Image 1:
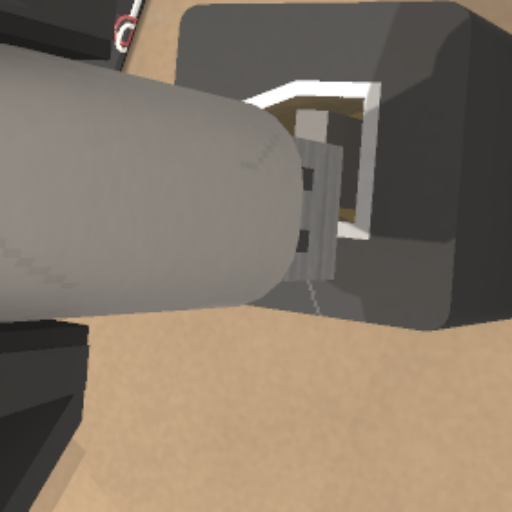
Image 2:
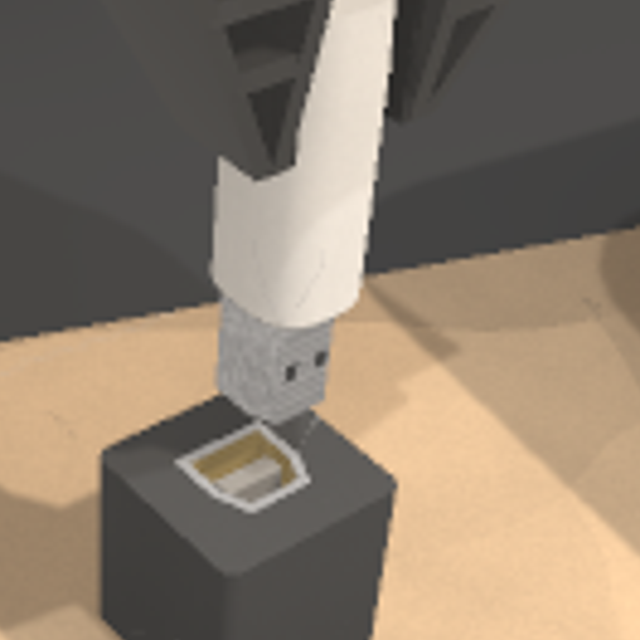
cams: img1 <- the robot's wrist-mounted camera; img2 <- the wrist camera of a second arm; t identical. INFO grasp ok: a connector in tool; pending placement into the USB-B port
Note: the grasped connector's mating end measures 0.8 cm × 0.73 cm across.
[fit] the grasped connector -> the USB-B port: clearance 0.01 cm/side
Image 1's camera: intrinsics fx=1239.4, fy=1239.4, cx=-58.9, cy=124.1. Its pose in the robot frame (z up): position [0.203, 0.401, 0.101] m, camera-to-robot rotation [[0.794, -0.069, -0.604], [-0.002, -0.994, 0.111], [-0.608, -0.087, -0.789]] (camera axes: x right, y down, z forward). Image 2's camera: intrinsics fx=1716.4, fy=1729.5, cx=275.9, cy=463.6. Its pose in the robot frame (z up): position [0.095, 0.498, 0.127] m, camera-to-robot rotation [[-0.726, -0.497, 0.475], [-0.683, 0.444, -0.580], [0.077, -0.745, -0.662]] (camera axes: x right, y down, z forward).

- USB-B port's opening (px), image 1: (304, 156)
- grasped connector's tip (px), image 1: (282, 208)
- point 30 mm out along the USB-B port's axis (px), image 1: (67, 114)
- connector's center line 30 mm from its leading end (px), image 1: (8, 184)
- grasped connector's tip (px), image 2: (274, 394)
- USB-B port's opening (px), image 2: (248, 468)
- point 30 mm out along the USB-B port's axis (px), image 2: (273, 191)
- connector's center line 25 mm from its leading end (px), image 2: (297, 156)
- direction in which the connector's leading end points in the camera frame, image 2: [-0.08, 0.74, 0.66]
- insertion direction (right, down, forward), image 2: [-0.08, 0.75, 0.66]
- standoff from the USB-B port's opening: 6.3 mm
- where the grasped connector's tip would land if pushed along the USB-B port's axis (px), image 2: (269, 446)
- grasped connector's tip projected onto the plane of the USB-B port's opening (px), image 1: (319, 211)
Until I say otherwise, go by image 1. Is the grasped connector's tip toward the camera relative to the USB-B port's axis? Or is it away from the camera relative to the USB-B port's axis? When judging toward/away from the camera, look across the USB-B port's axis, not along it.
toward
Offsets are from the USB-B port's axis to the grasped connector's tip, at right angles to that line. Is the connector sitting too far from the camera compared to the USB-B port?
No
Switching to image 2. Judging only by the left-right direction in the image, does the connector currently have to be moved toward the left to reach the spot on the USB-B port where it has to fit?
Yes
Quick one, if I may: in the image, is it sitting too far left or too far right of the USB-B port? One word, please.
right
